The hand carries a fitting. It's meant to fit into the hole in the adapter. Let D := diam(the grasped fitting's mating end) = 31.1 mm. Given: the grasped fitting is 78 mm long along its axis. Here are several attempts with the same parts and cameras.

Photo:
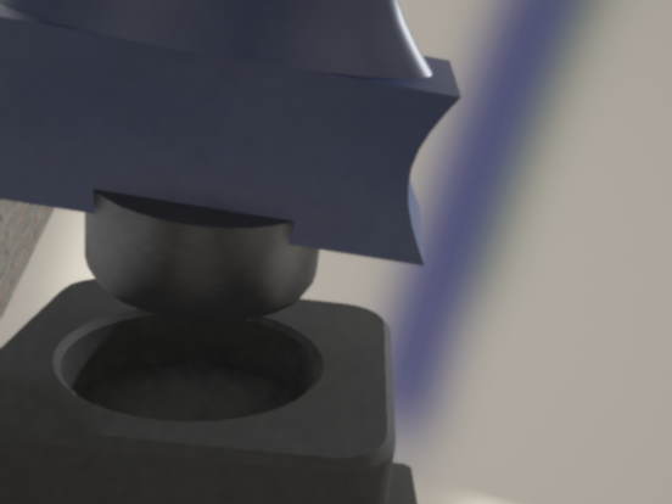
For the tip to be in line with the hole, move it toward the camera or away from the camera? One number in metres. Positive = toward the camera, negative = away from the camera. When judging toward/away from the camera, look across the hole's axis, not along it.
0.005
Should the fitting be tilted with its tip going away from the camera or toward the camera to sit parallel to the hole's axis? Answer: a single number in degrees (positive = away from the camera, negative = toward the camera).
-8
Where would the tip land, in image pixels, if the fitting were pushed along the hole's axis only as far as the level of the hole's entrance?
[200, 341]
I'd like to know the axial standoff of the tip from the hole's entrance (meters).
0.011 m

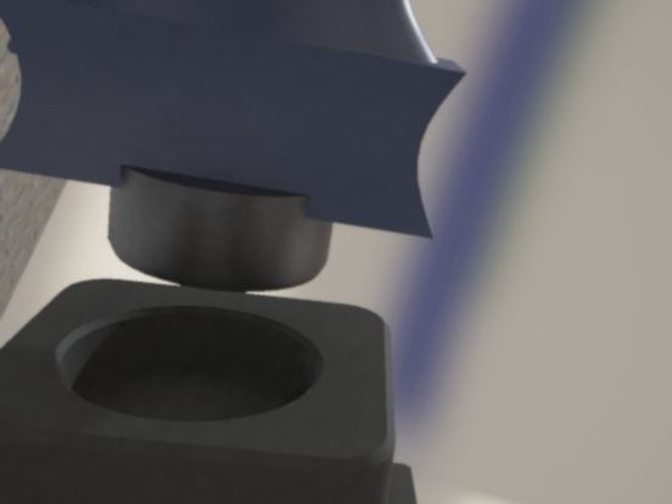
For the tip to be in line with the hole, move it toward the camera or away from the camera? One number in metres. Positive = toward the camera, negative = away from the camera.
0.009
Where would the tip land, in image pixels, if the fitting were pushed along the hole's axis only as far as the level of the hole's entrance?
[215, 328]
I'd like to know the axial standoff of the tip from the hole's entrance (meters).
0.012 m
